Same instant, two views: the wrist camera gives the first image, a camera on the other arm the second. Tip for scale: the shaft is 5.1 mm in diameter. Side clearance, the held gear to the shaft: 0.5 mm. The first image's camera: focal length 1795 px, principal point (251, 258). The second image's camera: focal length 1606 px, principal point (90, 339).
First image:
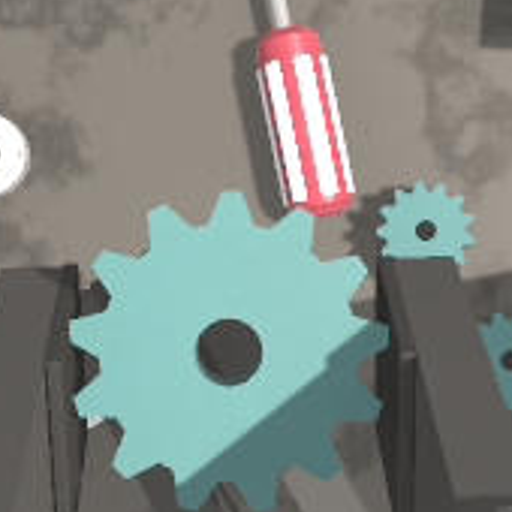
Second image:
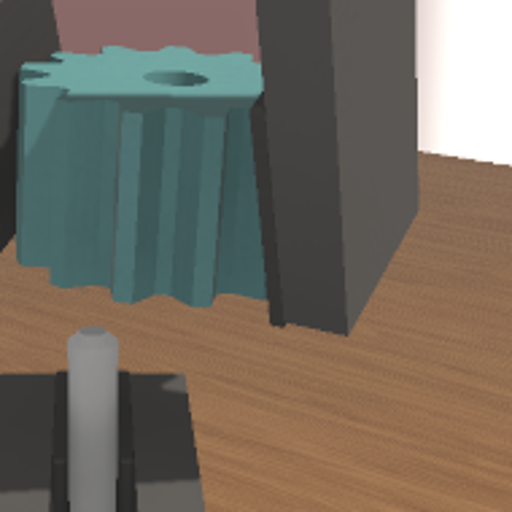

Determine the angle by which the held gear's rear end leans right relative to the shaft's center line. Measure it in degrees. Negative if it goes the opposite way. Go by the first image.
3

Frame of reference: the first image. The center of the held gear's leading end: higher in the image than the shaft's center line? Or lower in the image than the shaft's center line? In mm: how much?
0.0 mm
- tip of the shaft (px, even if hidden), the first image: (156, 343)
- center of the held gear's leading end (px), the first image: (228, 346)
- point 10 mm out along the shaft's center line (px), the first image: (147, 346)
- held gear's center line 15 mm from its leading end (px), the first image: (228, 351)
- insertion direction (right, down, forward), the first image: [0.03, 0.02, 1.00]
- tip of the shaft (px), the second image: (93, 331)
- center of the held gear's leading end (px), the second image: (164, 253)
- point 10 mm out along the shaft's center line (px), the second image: (93, 236)
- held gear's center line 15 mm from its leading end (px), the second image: (174, 101)
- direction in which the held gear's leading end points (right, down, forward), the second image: [-0.04, 0.93, 0.37]
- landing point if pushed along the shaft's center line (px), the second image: (163, 345)
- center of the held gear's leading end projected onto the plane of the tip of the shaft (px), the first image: (232, 344)

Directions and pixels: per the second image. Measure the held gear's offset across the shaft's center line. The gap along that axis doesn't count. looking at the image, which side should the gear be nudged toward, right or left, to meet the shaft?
left
